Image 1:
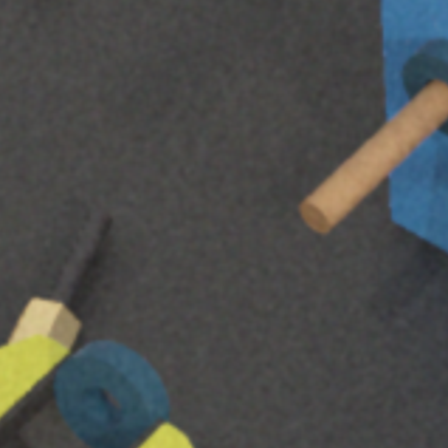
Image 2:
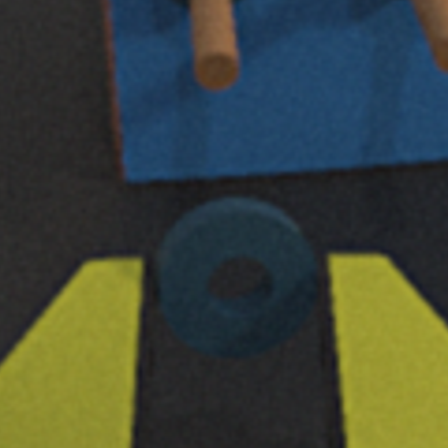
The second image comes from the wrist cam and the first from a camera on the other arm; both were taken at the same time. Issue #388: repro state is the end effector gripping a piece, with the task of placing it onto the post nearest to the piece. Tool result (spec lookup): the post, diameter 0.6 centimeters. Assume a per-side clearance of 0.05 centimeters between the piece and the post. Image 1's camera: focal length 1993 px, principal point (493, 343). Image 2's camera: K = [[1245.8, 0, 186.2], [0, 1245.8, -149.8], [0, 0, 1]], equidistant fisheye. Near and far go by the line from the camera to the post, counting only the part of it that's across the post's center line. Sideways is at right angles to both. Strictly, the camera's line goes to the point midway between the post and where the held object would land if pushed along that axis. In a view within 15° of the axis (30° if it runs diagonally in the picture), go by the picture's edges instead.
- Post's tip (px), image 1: (314, 217)
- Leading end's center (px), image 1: (122, 390)
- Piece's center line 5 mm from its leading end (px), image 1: (102, 408)
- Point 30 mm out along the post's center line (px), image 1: (186, 339)
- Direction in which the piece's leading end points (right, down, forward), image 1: [0.45, -0.47, 0.76]
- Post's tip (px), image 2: (217, 72)
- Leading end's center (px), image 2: (231, 269)
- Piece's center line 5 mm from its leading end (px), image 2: (240, 287)
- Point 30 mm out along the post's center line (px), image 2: (229, 203)
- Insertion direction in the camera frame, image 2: [-0.03, -0.36, 0.93]
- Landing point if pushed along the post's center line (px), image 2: (212, 66)
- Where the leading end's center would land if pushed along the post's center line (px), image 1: (311, 212)
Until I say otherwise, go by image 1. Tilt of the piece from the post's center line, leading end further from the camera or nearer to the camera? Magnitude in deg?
19.0° further
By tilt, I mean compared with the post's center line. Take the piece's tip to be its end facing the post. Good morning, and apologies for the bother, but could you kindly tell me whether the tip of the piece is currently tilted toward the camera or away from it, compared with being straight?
Away
